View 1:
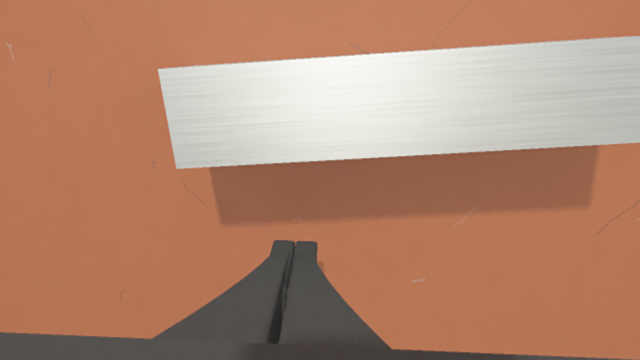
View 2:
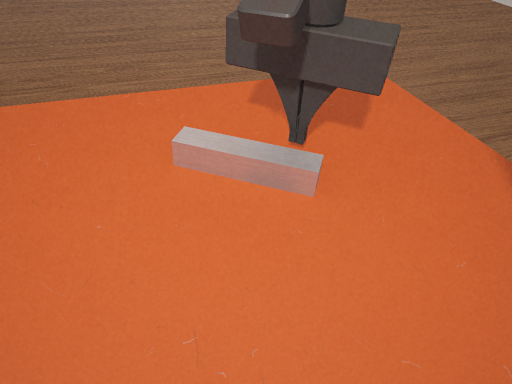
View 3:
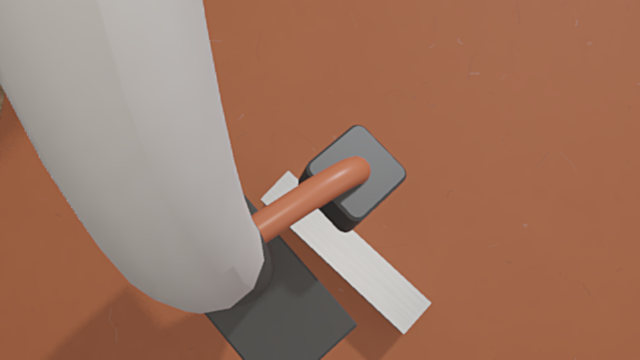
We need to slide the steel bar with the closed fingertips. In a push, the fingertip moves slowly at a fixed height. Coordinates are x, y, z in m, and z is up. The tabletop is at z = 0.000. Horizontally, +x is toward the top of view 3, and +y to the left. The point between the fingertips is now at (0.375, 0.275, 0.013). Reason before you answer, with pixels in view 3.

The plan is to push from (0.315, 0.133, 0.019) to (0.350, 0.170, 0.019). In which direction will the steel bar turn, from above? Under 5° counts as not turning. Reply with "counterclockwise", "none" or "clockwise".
Center of mass: (343, 251)
Path: (456, 356) to (401, 304)
The line of the push goes through the center of mass.
That leaves almost no lever to turn it.
Answer: none
